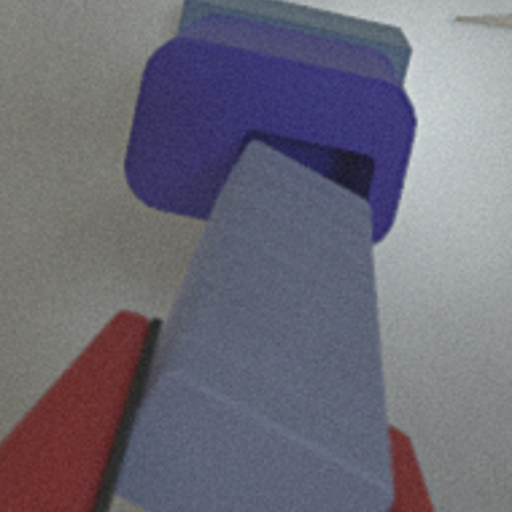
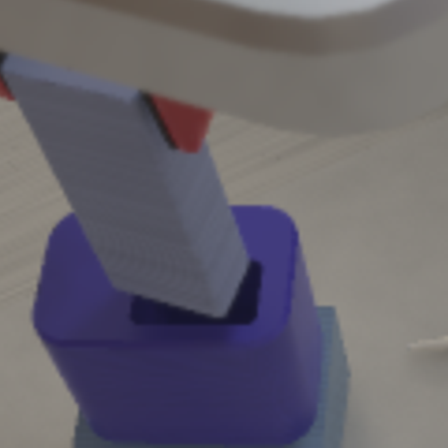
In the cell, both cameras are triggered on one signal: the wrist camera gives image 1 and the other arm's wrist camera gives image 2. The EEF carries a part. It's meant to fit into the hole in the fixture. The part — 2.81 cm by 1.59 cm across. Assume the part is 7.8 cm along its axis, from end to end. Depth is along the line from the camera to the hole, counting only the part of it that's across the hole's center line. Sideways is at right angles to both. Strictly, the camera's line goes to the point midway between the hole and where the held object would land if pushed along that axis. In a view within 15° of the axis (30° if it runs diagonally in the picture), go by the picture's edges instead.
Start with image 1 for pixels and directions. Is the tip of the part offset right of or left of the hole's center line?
Left
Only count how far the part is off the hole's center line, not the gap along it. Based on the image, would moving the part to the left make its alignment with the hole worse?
Yes
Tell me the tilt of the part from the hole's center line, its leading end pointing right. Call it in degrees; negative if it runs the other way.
1
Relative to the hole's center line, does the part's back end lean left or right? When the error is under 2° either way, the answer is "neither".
neither
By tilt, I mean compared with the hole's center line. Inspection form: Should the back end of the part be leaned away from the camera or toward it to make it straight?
The back end should be leaned 3° toward the camera.
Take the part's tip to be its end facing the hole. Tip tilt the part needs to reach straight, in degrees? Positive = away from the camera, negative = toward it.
+3°
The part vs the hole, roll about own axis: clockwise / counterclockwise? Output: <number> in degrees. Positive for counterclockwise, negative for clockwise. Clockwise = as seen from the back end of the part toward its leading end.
-17
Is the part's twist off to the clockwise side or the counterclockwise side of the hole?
clockwise
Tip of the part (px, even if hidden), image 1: (293, 202)
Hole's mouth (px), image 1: (302, 180)
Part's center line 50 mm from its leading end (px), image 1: (271, 342)
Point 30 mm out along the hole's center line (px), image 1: (298, 233)
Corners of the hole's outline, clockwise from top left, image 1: (244, 127), (378, 156), (360, 232), (228, 203)
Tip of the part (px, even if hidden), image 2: (180, 273)
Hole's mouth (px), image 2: (196, 292)
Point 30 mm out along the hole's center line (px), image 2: (168, 215)
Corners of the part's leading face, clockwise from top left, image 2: (139, 230), (249, 259), (223, 318), (112, 286)
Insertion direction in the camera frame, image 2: [0.08, 0.52, 0.85]
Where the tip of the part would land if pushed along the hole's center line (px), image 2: (189, 298)
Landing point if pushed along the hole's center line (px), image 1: (295, 186)
